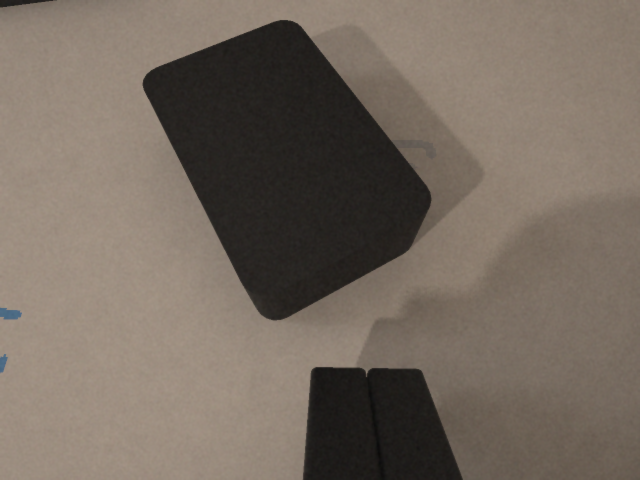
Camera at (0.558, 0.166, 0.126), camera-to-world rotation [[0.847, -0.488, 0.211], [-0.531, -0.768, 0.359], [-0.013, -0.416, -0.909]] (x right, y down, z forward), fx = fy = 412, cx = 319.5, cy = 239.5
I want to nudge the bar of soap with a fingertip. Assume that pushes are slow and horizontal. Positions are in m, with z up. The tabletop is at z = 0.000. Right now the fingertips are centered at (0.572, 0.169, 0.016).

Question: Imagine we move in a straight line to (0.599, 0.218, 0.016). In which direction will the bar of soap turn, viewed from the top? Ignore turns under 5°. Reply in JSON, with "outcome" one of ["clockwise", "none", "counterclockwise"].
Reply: {"outcome": "counterclockwise"}

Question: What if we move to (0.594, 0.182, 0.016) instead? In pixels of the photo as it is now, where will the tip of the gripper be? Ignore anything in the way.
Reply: (403, 299)

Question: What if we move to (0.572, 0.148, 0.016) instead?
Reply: (414, 462)

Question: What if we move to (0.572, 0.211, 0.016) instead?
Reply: (281, 253)

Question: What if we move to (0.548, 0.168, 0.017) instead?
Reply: (285, 442)
